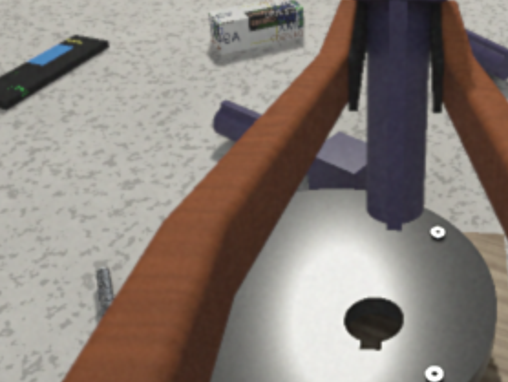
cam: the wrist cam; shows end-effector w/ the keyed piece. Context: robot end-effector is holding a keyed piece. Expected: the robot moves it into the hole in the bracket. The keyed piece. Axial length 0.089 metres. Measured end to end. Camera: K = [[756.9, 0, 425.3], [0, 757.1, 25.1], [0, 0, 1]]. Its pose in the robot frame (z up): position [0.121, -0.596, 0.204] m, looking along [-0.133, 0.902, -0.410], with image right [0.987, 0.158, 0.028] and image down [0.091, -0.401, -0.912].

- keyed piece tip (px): (395, 206)
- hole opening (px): (373, 319)
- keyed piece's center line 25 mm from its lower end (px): (396, 123)
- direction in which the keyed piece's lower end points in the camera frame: [-0.03, 0.92, 0.38]
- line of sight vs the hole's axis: 45°
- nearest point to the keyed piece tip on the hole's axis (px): (373, 201)
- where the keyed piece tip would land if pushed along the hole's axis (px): (393, 324)

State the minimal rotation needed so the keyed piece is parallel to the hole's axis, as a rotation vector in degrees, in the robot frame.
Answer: [2, 0, 0]

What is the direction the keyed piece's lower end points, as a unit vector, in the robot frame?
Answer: [0.00, -0.03, -1.00]

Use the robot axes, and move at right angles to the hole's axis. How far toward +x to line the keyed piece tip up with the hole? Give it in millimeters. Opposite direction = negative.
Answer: -5.9

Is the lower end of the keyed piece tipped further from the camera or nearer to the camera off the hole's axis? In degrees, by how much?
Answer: 2° nearer

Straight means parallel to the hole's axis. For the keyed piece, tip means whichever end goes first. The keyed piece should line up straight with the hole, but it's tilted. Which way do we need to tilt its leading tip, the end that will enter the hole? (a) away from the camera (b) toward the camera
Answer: a
